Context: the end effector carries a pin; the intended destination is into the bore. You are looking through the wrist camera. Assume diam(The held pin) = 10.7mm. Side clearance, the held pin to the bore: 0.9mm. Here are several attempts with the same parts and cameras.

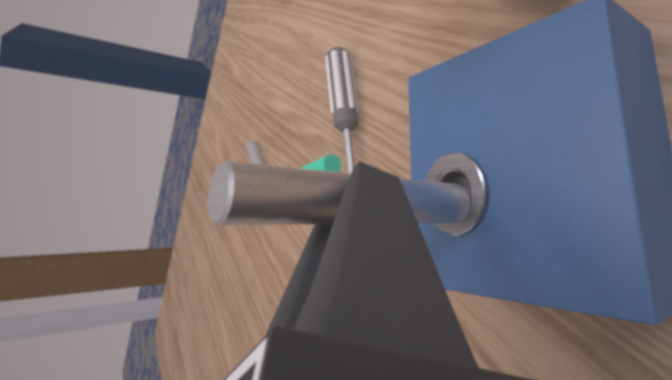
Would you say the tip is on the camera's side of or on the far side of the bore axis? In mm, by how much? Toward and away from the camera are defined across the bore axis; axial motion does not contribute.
camera's side, 2 mm

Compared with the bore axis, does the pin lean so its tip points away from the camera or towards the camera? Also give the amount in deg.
away, 3.2°

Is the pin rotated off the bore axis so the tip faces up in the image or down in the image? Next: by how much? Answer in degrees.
down, 1.3°

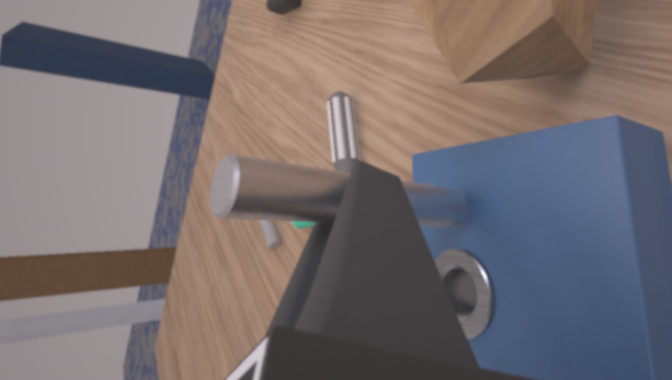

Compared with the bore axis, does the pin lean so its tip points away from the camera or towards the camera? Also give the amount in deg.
away, 5.8°

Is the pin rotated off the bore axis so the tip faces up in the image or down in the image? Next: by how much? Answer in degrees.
down, 2.5°

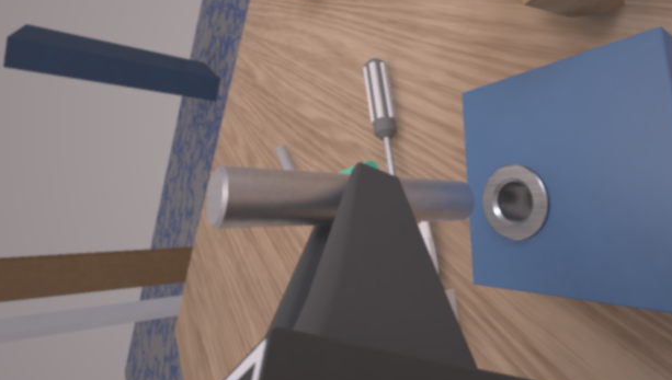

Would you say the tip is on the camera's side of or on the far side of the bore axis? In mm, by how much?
0 mm

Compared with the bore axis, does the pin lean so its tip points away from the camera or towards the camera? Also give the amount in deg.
0.0°

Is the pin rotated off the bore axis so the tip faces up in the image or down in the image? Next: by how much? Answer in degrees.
0.0°

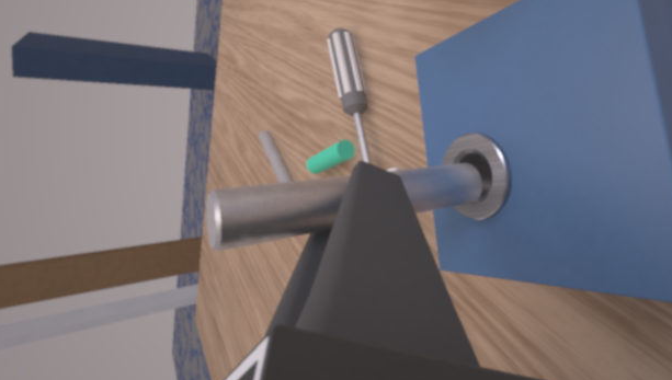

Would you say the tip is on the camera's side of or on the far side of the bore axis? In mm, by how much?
far side, 1 mm

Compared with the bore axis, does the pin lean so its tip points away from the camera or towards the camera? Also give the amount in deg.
towards, 2.8°

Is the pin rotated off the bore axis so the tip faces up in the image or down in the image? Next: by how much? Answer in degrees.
up, 1.7°

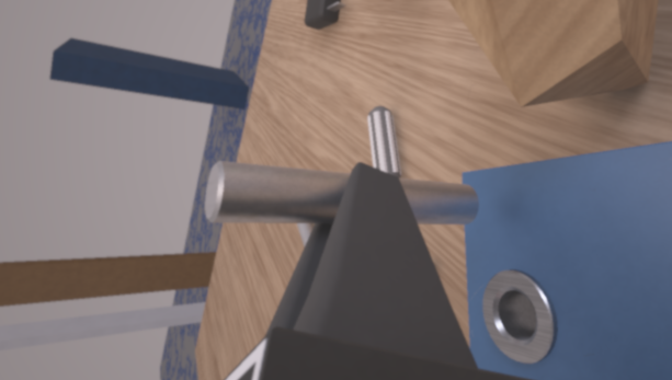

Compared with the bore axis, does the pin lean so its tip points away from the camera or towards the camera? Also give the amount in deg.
away, 0.8°

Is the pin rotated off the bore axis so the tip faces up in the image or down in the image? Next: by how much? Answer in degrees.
down, 0.9°

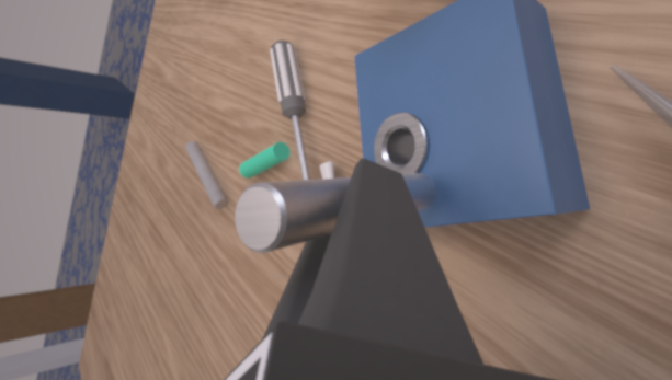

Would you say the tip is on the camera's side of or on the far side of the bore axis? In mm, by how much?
camera's side, 13 mm

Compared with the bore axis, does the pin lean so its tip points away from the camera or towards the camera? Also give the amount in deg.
away, 15.6°

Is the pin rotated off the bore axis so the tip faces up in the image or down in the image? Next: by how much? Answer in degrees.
up, 2.0°

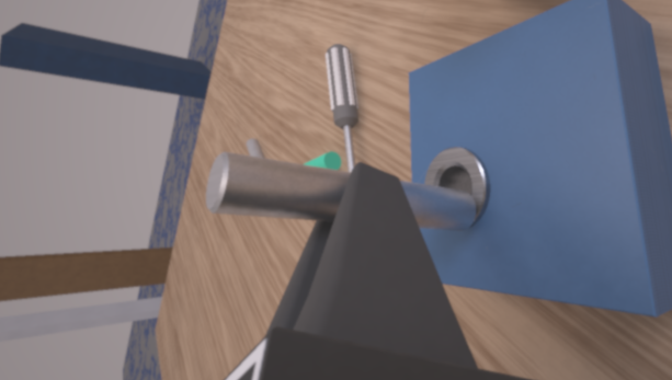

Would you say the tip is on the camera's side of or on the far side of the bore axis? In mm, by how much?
camera's side, 4 mm

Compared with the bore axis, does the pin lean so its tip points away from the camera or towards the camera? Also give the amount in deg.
towards, 1.3°

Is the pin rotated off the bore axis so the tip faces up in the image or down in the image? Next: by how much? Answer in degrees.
down, 4.8°

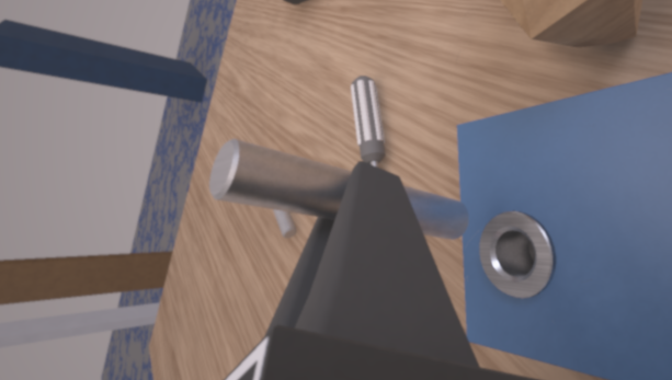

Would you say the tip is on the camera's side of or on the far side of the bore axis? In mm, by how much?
far side, 7 mm

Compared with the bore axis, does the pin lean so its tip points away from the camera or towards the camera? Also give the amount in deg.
away, 2.4°

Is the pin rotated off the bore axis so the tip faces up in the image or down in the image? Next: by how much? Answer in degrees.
down, 8.1°
